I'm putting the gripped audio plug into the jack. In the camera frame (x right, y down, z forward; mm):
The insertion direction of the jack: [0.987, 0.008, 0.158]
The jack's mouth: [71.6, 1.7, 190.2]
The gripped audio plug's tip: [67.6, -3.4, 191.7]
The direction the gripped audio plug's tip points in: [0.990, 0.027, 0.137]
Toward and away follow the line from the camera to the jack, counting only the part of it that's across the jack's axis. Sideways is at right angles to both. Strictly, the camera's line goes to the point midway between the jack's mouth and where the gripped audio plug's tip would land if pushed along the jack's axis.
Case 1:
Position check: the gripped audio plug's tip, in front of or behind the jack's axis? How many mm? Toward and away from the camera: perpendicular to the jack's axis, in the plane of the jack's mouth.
Behind, 2.2 mm
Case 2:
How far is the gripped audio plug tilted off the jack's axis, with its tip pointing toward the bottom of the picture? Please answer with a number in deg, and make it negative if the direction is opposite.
1.1
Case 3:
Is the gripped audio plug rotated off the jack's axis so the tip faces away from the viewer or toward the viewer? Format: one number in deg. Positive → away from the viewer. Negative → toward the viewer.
-1.3
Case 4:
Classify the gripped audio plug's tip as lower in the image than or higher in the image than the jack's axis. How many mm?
Higher, 5.1 mm
